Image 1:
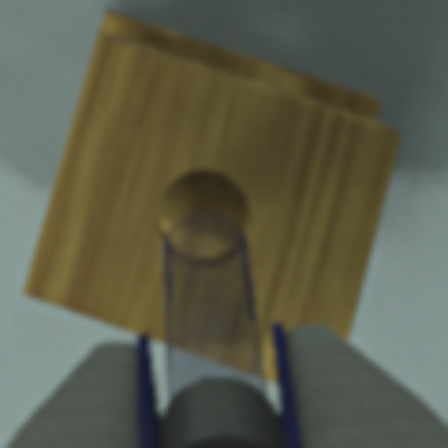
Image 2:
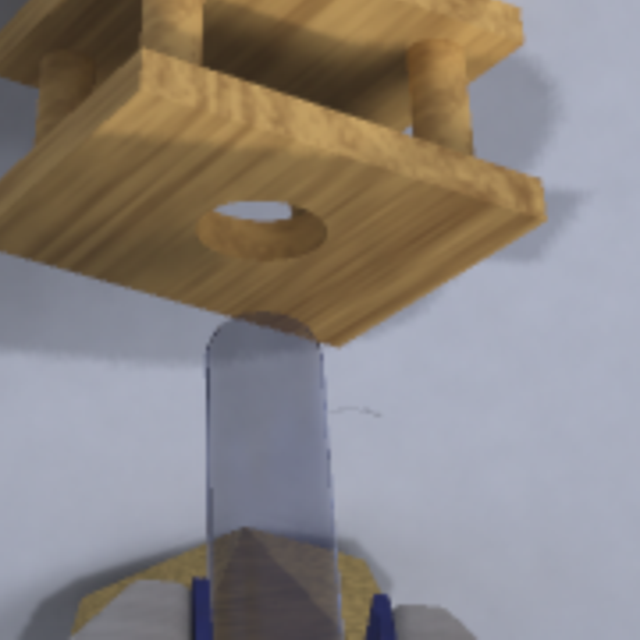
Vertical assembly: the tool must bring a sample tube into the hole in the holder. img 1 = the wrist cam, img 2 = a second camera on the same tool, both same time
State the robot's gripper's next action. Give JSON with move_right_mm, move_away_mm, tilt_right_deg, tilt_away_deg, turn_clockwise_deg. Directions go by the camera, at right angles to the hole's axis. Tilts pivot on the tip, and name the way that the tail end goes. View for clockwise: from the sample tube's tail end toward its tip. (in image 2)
{"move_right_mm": -0.1, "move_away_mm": 0.0, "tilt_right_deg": -2, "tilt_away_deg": 12, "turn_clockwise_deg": 0}
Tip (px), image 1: (205,246)
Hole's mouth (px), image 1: (204,218)
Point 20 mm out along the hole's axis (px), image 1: (207,281)
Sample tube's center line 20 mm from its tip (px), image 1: (215,364)
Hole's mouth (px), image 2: (261,231)
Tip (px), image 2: (263,344)
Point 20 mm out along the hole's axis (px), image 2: (263,486)
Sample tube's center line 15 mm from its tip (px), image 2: (271,529)
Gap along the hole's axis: 9.4 mm
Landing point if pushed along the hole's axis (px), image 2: (262,231)
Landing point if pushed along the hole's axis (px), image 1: (203,218)
